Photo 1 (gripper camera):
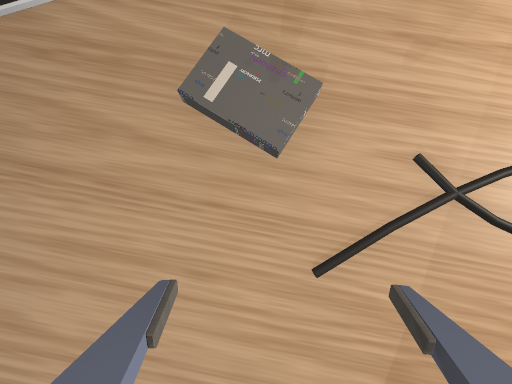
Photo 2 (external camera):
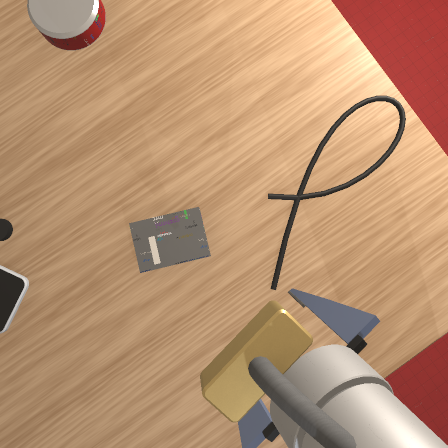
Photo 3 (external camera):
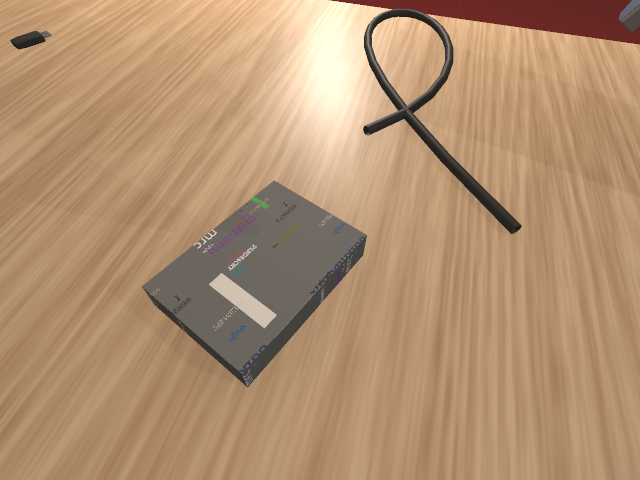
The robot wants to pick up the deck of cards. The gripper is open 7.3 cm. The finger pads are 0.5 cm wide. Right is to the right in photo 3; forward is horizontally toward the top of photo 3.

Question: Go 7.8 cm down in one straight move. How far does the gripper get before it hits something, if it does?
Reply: All the way
